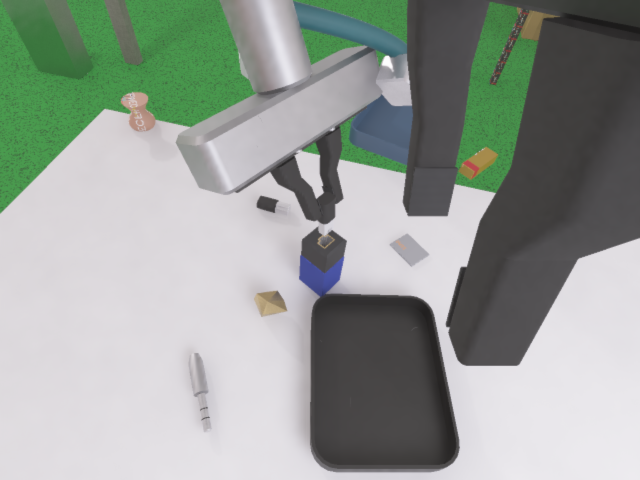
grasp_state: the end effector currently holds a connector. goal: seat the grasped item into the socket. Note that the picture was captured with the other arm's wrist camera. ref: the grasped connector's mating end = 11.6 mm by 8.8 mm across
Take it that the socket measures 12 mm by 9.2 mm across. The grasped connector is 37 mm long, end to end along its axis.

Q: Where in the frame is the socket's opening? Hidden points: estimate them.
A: (326, 241)

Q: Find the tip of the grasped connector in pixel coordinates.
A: (326, 230)

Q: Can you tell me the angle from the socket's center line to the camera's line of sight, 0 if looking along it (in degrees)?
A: 37 degrees

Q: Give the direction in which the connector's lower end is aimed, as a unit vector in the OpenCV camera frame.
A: [0.02, 0.66, 0.75]

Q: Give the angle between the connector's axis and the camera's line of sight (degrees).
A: 43 degrees

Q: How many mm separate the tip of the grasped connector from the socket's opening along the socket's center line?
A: 14.3 mm

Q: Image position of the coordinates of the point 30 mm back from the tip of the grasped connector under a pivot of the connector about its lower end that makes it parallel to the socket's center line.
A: (329, 206)

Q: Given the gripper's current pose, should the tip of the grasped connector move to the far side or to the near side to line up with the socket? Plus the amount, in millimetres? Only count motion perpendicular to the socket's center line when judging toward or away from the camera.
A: Near side, 0.7 mm

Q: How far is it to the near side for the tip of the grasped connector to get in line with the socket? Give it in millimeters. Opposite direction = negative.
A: 0.7

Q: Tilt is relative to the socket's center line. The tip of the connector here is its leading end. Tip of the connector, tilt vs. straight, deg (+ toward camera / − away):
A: 4°

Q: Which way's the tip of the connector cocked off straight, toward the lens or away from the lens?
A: Toward

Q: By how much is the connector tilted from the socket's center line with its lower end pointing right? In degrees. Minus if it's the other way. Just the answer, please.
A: 5

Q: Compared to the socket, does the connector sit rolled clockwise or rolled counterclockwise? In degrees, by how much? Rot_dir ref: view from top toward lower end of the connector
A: 0 degrees
